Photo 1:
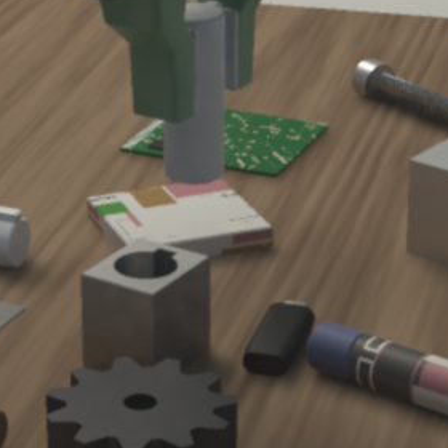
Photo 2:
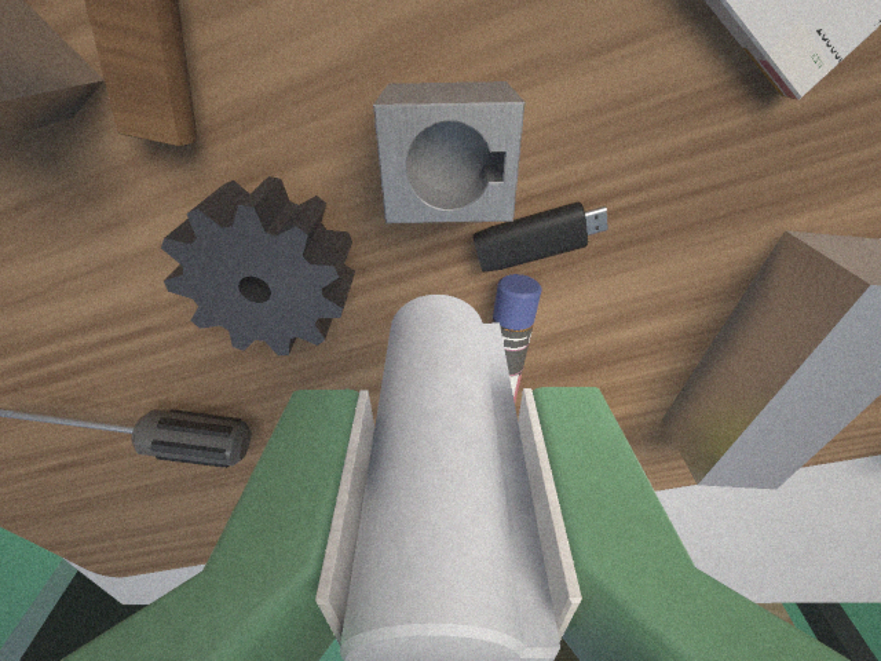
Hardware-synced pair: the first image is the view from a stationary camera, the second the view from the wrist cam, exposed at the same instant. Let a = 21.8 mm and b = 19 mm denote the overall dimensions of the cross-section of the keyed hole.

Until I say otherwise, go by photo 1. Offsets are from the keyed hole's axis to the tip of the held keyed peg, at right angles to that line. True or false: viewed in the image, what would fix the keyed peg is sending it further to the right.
False

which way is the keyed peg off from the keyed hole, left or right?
right

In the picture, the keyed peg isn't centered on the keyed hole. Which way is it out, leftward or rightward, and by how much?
Rightward, 14.2 mm

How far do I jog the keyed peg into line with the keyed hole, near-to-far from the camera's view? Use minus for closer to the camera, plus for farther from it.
+12.7 mm

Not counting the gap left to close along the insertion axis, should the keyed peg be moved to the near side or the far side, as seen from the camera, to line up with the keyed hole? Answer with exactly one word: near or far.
far

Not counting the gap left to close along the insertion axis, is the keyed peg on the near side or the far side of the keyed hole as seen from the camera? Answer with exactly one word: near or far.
near
